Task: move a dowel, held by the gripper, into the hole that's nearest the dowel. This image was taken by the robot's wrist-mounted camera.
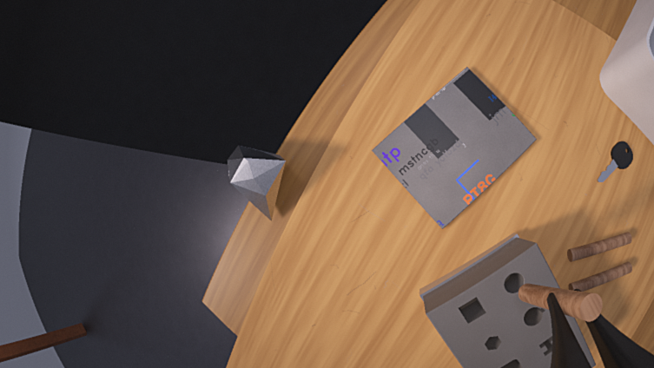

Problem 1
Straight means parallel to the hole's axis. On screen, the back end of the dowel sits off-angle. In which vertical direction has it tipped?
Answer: Up

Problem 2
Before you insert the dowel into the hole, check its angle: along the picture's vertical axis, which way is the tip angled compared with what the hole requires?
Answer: Down

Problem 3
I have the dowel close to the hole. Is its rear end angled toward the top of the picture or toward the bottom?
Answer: Top
